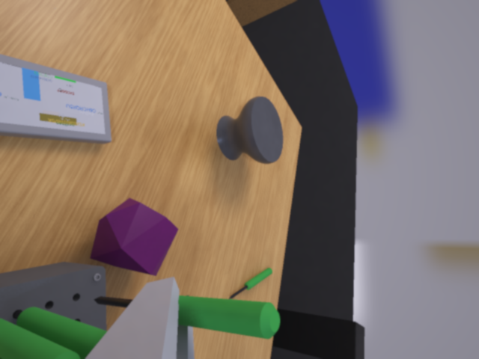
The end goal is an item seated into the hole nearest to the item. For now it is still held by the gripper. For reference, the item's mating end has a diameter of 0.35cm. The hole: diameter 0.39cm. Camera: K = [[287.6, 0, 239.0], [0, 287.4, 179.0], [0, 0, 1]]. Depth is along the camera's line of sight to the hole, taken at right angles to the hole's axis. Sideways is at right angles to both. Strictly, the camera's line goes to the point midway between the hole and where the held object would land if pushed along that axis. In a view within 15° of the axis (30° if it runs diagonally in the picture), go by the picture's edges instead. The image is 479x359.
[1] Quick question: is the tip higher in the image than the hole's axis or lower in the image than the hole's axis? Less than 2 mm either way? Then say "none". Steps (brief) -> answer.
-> Tip at [94, 299], hole at [76, 297]
Gap along the axis ≈ 22.3 mm
Pushed straight in, it lands at [71, 293]
Its miss has a component of 2.0 px up in the image
Scale that way ≈ 2.2 px/mm
Offset = 2.0 / 2.2 = 0.9 mm
Answer: none
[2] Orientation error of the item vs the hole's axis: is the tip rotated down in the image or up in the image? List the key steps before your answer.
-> Tip at [94, 299]
50 mm back along its center line: [162, 307]
If it were straight, that would be at [166, 316]
The difference has a component of 8.0 px up in the image
At about 2.96 px/mm, that's 8.0 / 2.96 = 2.7 mm
Its rear end leans asin(2.7 / 50) = 3° that way, so its tip points down in the image
Answer: Down
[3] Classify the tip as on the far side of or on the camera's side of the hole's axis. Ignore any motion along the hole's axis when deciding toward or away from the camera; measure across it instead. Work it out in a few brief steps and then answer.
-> Tip at [94, 299], hole at [76, 297]
Gap along the axis ≈ 22.3 mm
Pushed straight in, it lands at [71, 293]
Its miss has a component of 6.4 px towards the camera
Scale that way ≈ 1.81 px/mm
Offset = 6.4 / 1.81 = 3.5 mm
Answer: Camera's side
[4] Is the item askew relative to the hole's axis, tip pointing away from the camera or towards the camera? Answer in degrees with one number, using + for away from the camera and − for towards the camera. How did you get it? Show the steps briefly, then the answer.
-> If it were straight, the item would be seen about 32° from end-on
It's seen about 29° from end-on
Its rear end leans 32 - 29 = 3° towards the camera, so its tip points away from the camera
Answer: +3
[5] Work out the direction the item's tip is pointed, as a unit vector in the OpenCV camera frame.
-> [-0.80, 0.18, 0.57]
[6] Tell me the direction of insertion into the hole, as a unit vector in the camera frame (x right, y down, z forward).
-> [-0.83, 0.10, 0.55]
